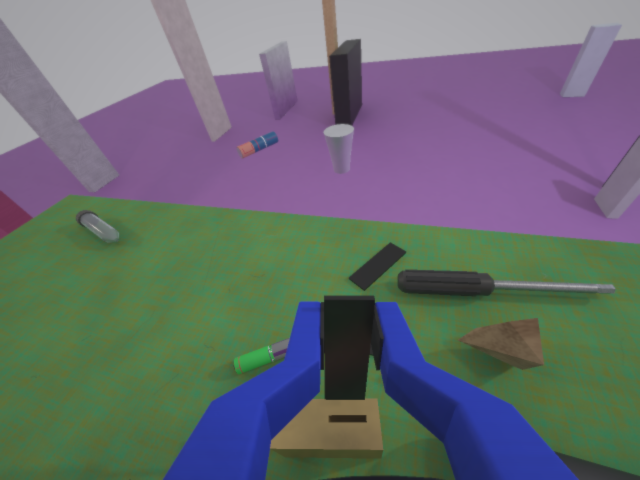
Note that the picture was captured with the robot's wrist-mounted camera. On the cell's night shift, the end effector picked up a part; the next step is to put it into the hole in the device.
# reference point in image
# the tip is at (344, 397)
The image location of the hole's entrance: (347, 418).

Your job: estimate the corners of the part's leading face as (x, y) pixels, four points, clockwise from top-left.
(324, 394), (364, 395), (364, 400), (324, 400)
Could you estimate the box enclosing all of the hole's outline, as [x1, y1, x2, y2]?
[328, 415, 366, 422]
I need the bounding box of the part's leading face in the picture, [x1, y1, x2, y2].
[324, 394, 364, 400]
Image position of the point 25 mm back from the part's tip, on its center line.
(346, 357)
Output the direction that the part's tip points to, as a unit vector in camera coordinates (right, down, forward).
[0.01, 0.90, 0.44]
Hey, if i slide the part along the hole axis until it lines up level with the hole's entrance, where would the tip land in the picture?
(347, 408)
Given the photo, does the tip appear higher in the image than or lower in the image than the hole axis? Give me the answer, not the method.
higher
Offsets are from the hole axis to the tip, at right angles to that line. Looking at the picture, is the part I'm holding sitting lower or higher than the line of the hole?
higher
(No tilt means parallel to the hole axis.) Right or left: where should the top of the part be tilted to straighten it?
left
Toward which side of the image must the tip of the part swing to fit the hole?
Right
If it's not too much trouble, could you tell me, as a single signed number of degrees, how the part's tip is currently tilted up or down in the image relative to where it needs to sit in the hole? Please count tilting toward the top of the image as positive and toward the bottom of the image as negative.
-18°
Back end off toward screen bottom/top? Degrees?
Toward screen top, 18°
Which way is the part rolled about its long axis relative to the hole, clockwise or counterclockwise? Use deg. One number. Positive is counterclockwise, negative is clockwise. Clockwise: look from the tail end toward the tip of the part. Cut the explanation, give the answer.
2
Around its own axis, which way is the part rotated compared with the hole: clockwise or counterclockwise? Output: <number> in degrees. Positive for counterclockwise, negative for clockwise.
2
